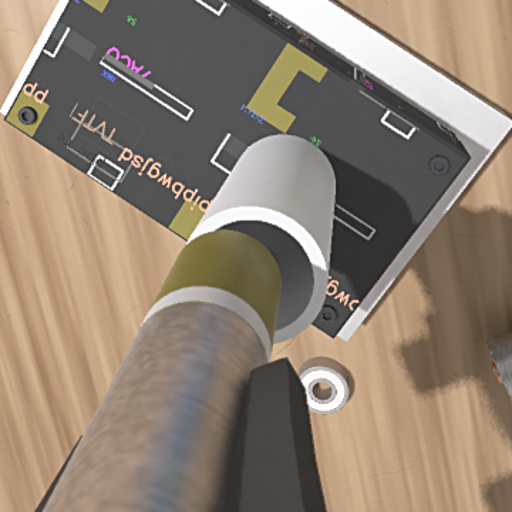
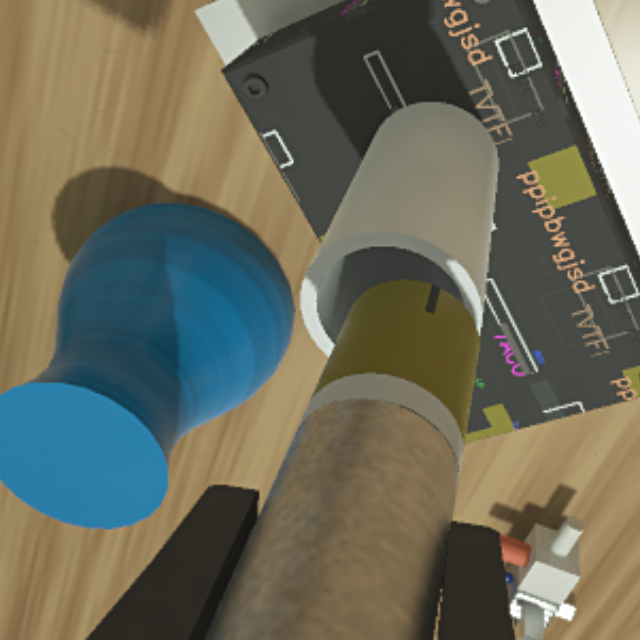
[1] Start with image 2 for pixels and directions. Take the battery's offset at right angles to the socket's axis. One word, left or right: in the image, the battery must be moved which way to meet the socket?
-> left
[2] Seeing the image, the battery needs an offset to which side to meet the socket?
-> The left
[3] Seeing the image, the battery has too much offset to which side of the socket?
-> The right
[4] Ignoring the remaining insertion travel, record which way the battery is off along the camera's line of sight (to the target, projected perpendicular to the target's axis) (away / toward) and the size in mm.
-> Away, 1.5 mm
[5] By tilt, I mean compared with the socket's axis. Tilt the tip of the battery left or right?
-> Left
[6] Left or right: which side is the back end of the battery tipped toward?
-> Left
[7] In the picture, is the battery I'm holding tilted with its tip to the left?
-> No
